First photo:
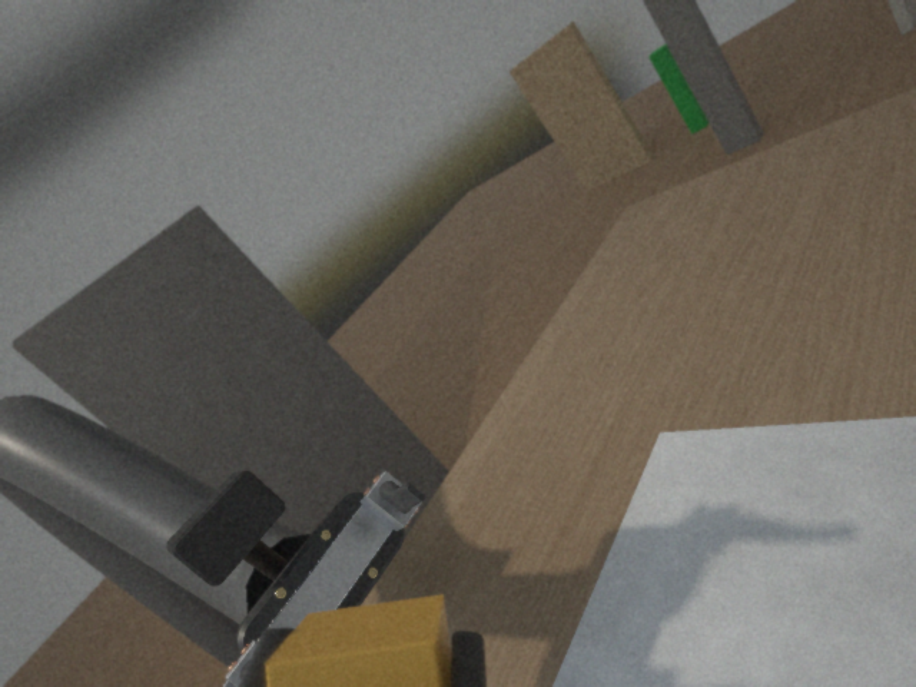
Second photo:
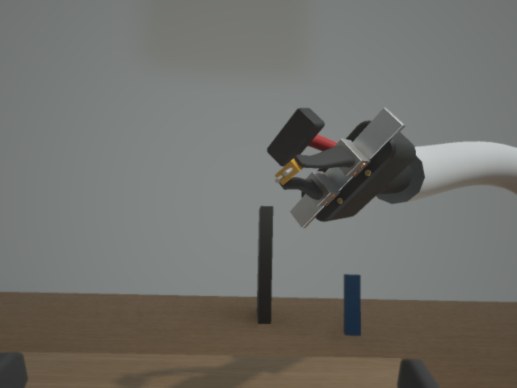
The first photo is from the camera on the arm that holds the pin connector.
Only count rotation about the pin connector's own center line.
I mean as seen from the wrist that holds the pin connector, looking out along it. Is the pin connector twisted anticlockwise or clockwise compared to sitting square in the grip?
Anticlockwise
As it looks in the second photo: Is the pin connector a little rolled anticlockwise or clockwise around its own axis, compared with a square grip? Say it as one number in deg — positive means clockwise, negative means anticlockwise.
9
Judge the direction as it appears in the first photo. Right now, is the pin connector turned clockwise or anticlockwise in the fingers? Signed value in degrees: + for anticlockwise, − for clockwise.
9
